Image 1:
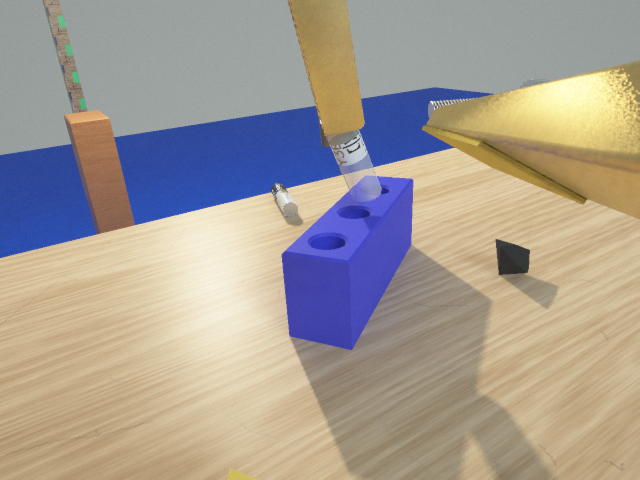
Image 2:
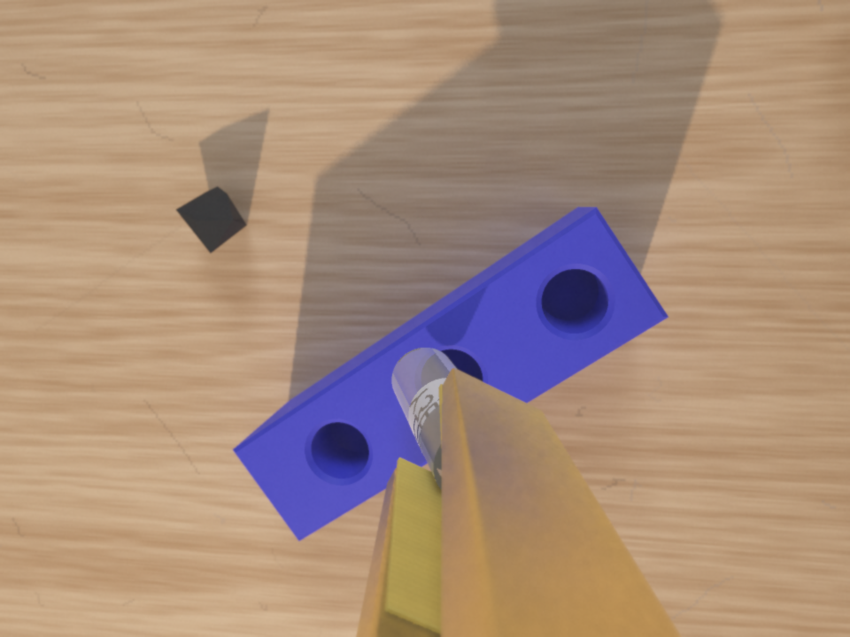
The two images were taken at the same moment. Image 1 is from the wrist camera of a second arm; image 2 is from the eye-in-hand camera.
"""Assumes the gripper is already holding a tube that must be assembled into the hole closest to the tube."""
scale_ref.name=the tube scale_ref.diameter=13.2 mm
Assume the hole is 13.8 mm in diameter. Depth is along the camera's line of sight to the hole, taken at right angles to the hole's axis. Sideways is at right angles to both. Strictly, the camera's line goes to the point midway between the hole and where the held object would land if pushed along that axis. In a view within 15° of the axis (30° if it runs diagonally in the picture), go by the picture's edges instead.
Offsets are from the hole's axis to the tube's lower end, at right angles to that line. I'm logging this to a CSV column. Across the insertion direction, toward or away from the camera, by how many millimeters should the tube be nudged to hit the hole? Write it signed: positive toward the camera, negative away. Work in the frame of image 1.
0.9
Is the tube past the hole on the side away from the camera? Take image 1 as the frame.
Yes
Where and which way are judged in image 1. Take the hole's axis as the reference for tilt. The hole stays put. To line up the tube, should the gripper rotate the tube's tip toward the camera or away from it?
Rotate the tip 8° toward the camera.
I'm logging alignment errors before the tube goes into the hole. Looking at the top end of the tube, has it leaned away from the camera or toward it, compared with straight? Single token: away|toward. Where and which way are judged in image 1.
toward
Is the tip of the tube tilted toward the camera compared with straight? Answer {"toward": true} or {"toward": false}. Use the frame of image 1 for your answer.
{"toward": false}
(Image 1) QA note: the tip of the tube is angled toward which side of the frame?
Right
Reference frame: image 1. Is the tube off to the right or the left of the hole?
It's off to the right.
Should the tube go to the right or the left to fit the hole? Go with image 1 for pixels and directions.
It should go to the left.
